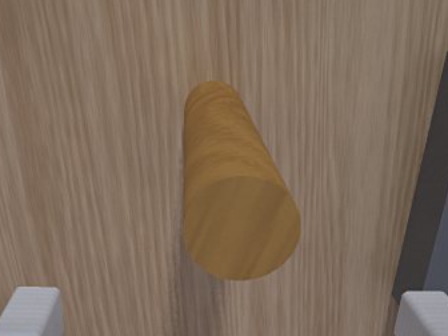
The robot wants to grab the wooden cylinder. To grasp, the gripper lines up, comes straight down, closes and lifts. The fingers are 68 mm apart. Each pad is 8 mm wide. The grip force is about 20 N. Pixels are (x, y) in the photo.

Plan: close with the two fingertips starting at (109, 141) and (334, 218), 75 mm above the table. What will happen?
It's held firmly, and lifts cleanly.
